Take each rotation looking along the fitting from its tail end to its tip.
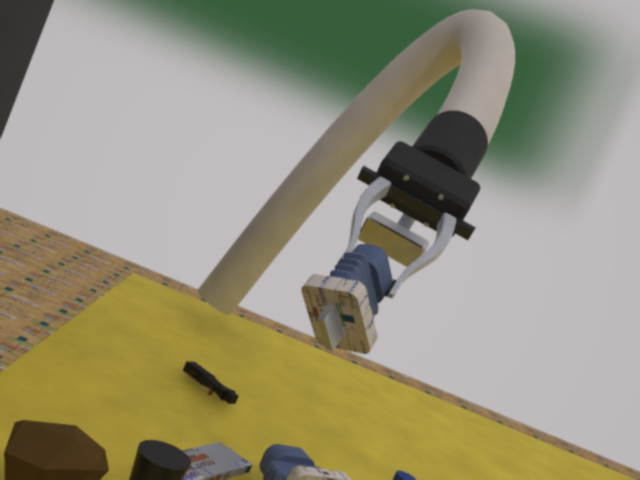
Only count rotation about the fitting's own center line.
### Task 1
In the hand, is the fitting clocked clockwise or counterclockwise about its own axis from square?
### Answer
clockwise
